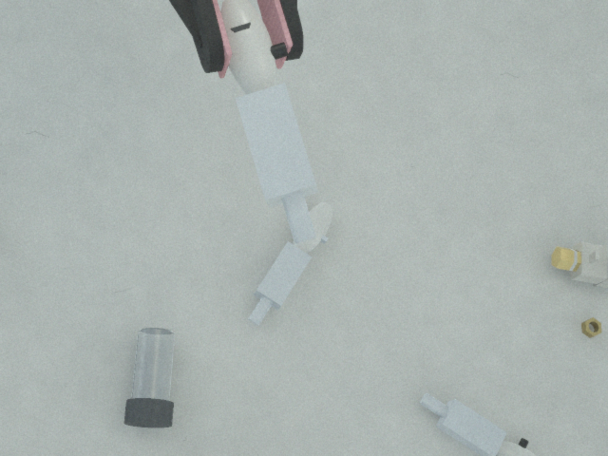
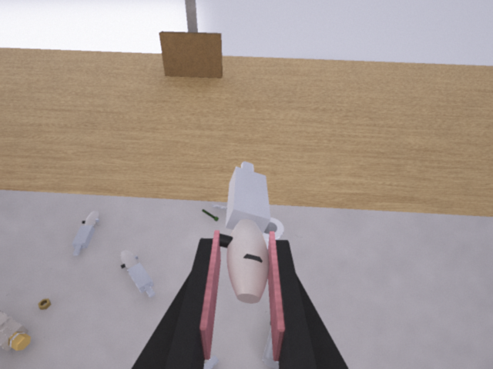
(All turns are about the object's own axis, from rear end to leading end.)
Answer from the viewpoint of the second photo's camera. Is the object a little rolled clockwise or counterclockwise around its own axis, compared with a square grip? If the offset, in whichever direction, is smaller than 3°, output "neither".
Clockwise

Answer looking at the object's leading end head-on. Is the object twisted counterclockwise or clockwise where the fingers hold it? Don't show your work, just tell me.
Counterclockwise

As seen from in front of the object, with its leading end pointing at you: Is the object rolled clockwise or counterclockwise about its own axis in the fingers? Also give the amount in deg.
Counterclockwise, 19°

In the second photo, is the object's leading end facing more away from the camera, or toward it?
Away

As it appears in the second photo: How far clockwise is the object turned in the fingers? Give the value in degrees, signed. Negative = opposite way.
+19
